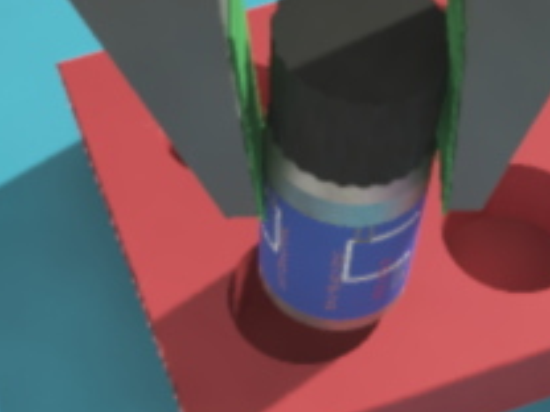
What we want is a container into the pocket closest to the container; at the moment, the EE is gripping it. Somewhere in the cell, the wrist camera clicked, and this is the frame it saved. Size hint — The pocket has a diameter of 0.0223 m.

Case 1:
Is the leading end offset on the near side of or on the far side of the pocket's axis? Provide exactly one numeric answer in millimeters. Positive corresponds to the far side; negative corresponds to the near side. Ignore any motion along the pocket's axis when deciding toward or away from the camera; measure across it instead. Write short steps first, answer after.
Leading end at (332, 276), pocket at (306, 294)
Gap along the axis ≈ 1.1 mm
Pushed straight in, it lands at (332, 280)
Its miss has a component of 13.0 px to the far side
Scale that way ≈ 6.1 px/mm
Offset = 13.0 / 6.1 = 2.1 mm
Answer: +2.1
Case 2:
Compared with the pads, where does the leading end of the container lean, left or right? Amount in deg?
7° left
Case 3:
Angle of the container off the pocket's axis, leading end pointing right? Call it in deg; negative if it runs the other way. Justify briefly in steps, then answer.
Leading end at (332, 276)
30 mm back along its center line: (353, 111)
If it were straight, that would be at (329, 123)
The difference has a component of 25.1 px right
At about 8.8 px/mm, that's 25.1 / 8.8 = 2.9 mm
Its tail end leans asin(2.9 / 30) = 6° that way, so its leading end points left
Answer: -6
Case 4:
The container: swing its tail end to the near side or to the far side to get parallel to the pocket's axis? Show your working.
Leading end at (332, 276)
30 mm back along its center line: (353, 111)
If it were straight, that would be at (329, 123)
The difference has a component of 11.7 px to the far side
At about 7.15 px/mm, that's 11.7 / 7.15 = 1.6 mm
Its tail end leans asin(1.6 / 30) = 3° that way, so its leading end points to the near side
Answer: Near side
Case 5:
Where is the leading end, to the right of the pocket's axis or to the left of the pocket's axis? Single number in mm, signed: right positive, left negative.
+3.7
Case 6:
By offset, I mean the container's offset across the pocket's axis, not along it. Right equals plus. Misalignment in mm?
3.7 mm
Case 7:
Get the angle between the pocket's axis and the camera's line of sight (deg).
33
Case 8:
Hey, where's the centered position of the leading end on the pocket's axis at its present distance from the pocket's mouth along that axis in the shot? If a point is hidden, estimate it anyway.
(306, 290)
